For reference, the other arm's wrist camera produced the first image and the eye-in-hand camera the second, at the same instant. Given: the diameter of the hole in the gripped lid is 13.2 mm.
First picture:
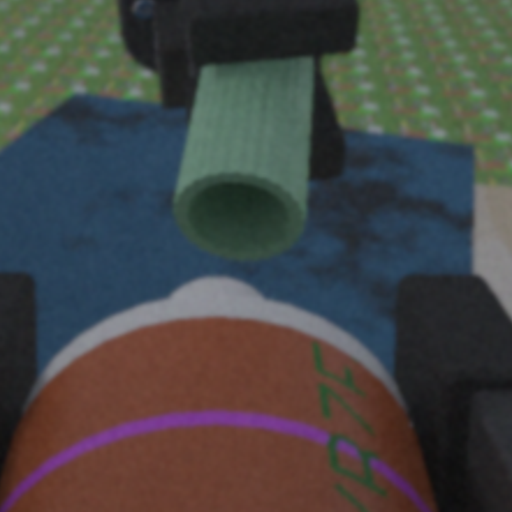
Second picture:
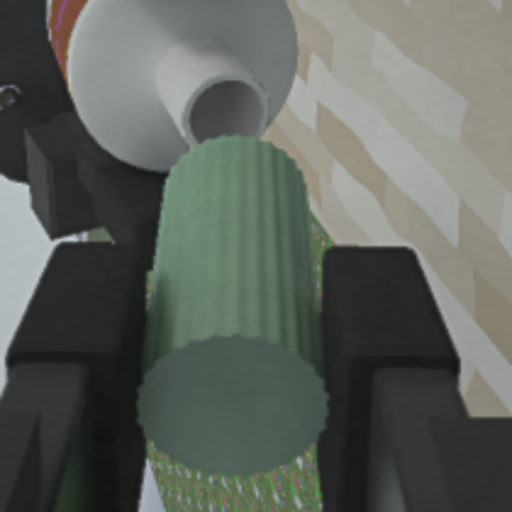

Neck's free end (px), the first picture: (216, 324)
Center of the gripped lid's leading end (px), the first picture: (238, 218)
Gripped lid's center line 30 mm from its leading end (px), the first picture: (258, 68)
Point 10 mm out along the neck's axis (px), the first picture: (216, 271)
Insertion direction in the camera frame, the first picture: [0.01, 0.32, -0.95]
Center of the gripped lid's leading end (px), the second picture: (236, 196)
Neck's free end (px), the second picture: (226, 116)
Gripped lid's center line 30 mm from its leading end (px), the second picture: (232, 402)
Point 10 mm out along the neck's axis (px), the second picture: (250, 148)
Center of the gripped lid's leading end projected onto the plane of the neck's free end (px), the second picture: (199, 138)
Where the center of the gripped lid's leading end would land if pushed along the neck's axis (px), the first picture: (241, 295)

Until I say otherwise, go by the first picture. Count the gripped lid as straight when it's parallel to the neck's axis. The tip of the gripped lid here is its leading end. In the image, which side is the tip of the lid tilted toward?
Left

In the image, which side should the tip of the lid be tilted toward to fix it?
Right

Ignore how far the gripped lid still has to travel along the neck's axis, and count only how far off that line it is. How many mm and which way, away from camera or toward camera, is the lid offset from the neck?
4 mm toward the camera.

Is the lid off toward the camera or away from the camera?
toward the camera

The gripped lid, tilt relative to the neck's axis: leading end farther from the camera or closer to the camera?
Farther

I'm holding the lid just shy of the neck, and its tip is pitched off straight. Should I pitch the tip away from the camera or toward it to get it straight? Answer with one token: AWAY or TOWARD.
TOWARD
